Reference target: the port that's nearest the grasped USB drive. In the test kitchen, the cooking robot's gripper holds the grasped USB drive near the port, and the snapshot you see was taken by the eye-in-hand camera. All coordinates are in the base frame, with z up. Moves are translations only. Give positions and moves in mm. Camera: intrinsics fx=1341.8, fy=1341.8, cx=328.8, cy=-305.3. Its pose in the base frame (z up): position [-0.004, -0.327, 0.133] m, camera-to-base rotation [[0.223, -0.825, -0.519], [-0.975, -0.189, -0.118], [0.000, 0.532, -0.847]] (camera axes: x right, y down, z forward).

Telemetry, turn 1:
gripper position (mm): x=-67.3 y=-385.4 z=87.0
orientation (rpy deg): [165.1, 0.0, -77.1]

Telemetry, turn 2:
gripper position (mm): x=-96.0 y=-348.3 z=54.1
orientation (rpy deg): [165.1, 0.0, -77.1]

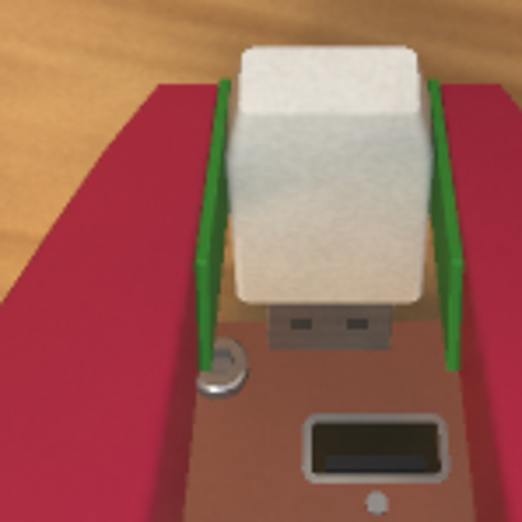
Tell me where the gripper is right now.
x=-96.0 y=-348.3 z=54.1
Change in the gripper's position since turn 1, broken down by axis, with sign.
x=-28.7 y=37.1 z=-32.9
